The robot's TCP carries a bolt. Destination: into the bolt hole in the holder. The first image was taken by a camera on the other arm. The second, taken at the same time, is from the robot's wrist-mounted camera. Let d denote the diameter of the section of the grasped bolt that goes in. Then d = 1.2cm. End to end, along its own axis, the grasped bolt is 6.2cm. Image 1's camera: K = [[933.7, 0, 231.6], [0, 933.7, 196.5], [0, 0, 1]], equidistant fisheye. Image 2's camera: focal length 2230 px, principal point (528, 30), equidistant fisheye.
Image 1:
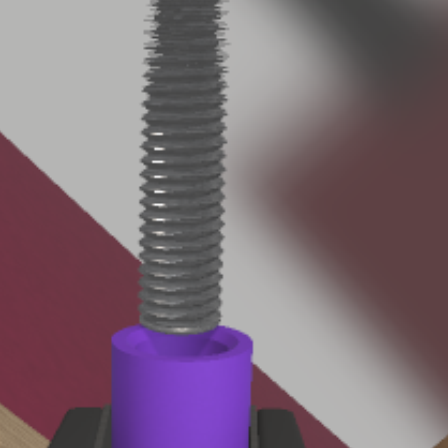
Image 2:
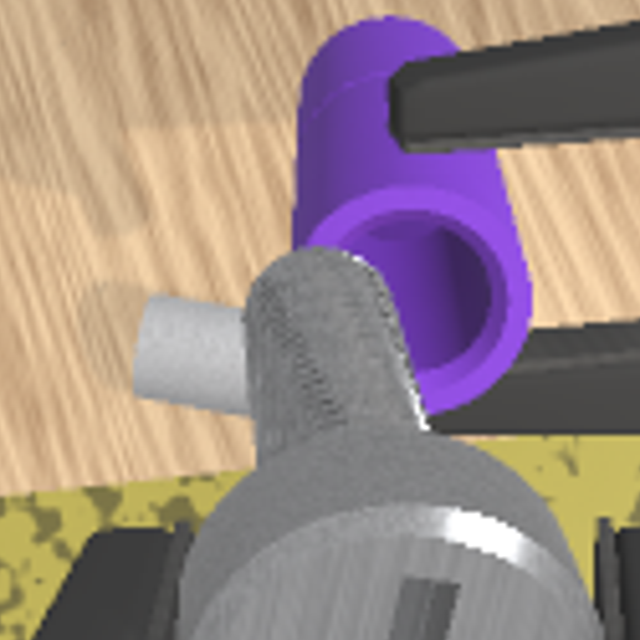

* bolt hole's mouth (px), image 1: (182, 340)
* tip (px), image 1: (179, 321)
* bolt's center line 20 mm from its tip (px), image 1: (182, 183)
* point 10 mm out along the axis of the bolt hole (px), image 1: (183, 267)
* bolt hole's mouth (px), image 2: (410, 302)
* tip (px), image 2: (317, 315)
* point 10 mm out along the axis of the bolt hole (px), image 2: (415, 348)
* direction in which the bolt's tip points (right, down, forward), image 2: [-0.16, -0.21, 0.96]
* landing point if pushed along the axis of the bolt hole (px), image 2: (317, 313)
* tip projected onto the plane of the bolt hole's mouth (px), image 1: (179, 325)

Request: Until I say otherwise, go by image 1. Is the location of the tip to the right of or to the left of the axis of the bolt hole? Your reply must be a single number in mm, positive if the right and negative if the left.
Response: -0.4

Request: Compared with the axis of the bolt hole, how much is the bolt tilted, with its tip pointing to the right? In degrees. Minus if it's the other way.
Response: 0

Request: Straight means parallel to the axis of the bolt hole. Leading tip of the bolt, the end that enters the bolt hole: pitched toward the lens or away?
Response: Away

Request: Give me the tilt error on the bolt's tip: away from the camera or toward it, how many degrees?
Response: Away from the camera, 4°

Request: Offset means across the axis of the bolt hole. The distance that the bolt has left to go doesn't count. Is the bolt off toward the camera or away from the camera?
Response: away from the camera

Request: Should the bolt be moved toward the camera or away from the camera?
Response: toward the camera
